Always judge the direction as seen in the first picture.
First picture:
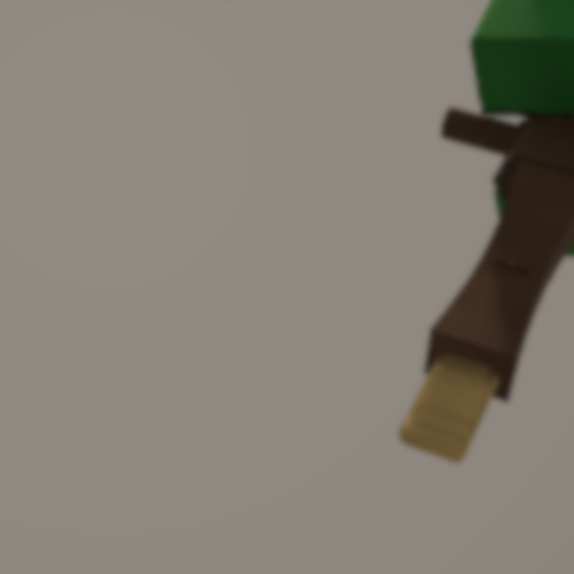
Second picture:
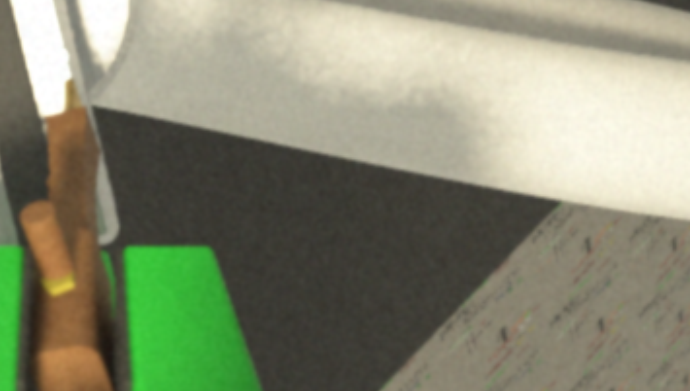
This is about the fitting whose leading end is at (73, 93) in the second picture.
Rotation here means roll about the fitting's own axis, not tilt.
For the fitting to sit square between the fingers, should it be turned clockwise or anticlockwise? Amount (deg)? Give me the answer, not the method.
Anticlockwise, 15.4°
